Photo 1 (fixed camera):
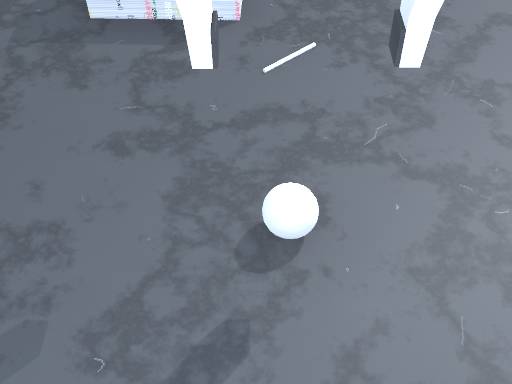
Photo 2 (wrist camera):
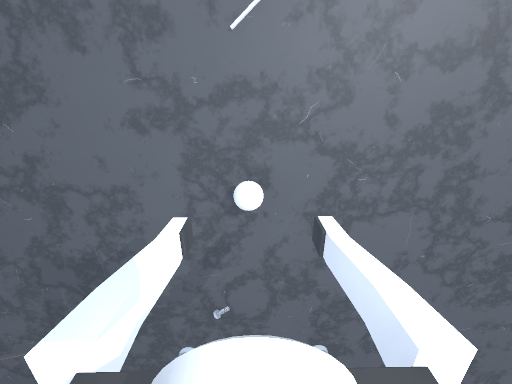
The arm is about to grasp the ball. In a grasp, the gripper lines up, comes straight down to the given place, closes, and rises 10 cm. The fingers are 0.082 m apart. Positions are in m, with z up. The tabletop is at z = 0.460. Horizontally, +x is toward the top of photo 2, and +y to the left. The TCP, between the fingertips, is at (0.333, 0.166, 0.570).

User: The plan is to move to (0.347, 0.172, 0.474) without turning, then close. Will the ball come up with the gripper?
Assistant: No
